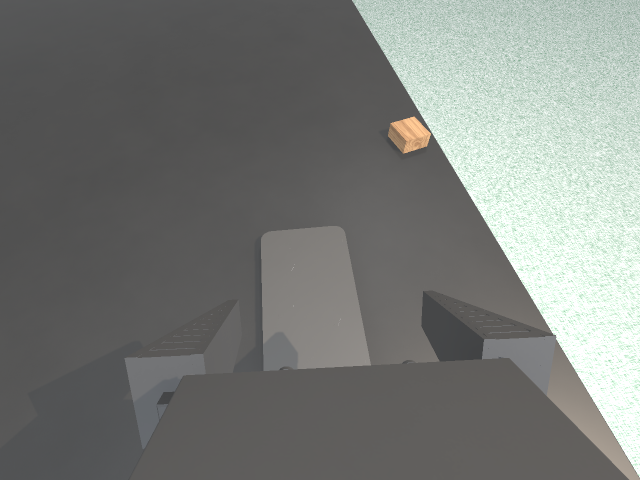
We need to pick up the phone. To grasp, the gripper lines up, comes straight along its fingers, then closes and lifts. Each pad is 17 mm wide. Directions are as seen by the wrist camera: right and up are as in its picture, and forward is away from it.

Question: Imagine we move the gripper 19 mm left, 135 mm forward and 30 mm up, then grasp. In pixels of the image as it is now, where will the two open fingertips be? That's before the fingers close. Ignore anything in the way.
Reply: (255, 244) and (352, 241)

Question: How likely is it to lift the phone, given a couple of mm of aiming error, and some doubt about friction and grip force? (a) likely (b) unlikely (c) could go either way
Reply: a
